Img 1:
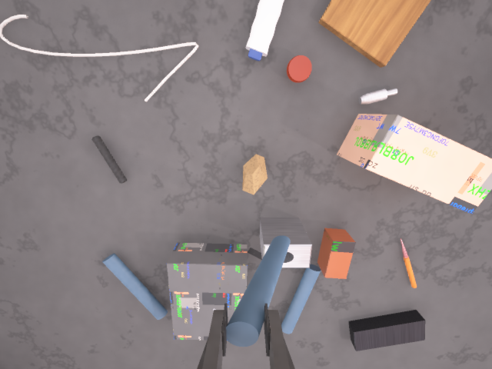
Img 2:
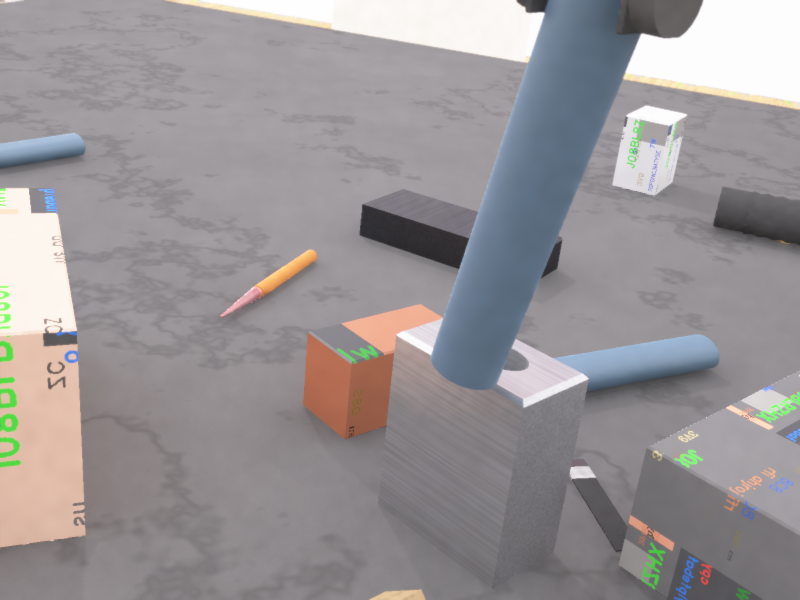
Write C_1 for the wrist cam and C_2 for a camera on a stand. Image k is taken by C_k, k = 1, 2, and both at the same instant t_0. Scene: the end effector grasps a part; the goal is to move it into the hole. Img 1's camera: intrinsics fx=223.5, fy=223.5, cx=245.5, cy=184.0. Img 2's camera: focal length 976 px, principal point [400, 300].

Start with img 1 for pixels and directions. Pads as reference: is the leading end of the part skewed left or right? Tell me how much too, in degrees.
18 deg right

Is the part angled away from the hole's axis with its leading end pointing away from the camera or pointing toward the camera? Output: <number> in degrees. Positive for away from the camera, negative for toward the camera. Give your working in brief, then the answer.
Leading end at [280, 242]
50 mm back along its center line: [267, 272]
If it were straight, that would be at [292, 284]
The difference has a component of 14.1 px toward the camera
At about 1.24 px/mm, that's 14.1 / 1.24 = 11.4 mm
Its tail end leans asin(11.4 / 50) = 13° that way, so its leading end points away from the camera
So: 13

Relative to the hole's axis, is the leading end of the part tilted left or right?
right

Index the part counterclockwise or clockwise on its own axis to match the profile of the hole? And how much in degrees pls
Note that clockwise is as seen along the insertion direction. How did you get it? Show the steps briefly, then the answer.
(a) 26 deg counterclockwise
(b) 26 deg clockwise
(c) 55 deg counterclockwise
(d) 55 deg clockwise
Across its leading end, its midline runs from [272, 244] to [289, 239]
Matched to the hole, that would run from [271, 240] to [290, 243]
So it's rolled about 26° counterclockwise
So: b

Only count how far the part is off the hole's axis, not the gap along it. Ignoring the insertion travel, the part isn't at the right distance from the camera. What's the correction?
Move it farther from the camera.

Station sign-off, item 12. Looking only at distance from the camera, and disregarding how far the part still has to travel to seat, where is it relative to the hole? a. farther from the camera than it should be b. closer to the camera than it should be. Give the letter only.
b

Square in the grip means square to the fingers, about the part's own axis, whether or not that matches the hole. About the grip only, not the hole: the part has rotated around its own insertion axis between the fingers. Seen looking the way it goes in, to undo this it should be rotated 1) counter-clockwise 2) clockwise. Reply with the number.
2

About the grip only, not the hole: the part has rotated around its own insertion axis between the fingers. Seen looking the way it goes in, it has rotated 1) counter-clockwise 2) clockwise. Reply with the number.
1

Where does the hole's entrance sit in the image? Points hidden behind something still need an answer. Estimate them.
[284, 257]

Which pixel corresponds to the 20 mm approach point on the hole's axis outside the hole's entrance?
[288, 272]

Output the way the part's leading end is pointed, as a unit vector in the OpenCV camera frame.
[0.32, -0.15, 0.94]

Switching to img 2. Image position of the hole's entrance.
[498, 355]

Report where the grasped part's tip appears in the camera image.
[464, 367]

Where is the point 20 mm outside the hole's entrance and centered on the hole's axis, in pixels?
[510, 283]

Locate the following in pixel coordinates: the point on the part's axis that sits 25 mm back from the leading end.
[492, 292]

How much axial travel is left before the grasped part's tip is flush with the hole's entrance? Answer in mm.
4.4 mm

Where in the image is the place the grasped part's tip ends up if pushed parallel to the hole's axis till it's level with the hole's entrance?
[462, 383]

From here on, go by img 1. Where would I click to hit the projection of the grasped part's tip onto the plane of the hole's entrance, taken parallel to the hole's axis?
[280, 239]

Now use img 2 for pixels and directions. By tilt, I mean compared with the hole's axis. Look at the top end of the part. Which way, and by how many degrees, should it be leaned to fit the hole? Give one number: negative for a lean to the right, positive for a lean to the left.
+9°

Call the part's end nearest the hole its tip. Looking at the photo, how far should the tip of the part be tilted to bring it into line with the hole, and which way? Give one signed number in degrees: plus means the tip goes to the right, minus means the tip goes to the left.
9°
